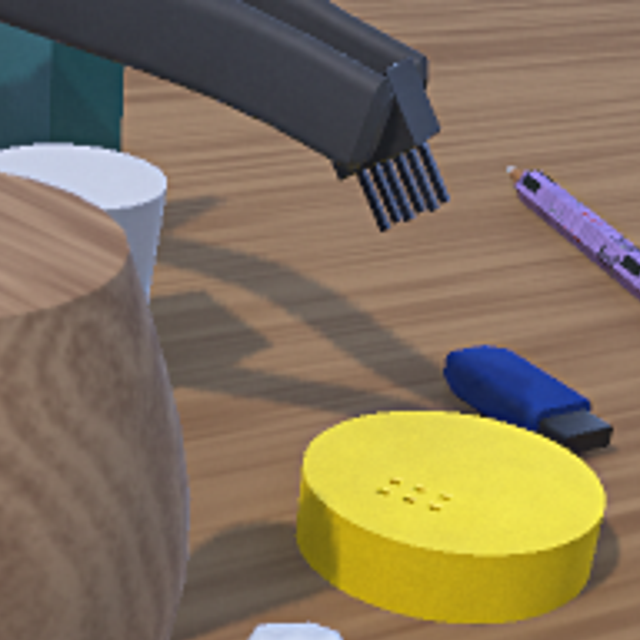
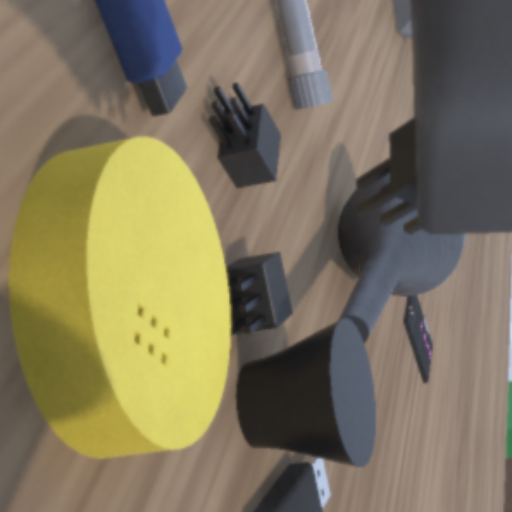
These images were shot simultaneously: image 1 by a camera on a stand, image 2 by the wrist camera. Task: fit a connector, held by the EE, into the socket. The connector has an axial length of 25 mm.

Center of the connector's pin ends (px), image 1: (415, 216)
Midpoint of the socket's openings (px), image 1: (414, 494)
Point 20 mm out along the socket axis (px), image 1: (429, 395)
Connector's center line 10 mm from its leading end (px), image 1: (392, 161)
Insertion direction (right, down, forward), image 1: [-0.09, 0.79, 0.61]
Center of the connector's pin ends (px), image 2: (383, 207)
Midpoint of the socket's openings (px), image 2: (153, 334)
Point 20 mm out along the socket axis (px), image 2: (257, 318)
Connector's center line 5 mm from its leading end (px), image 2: (403, 195)
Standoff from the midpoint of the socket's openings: 46.8 mm
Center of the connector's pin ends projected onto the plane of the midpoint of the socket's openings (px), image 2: (129, 251)
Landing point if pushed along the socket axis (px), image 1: (382, 454)
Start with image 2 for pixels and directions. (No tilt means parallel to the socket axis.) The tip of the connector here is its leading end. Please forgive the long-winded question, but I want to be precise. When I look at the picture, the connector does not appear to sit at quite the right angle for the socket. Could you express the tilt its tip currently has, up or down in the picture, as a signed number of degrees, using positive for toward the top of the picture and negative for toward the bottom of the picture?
-14°
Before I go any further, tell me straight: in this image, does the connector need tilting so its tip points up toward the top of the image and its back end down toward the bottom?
Yes
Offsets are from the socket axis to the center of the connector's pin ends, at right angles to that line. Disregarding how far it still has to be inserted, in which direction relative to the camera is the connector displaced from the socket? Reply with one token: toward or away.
toward
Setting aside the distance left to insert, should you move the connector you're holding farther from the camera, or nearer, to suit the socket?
Farther
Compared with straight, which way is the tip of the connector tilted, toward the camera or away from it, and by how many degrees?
Away from the camera, 31°
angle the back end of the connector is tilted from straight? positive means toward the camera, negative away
+31°
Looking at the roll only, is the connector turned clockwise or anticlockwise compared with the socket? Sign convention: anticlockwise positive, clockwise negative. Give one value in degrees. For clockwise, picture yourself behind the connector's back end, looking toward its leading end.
0
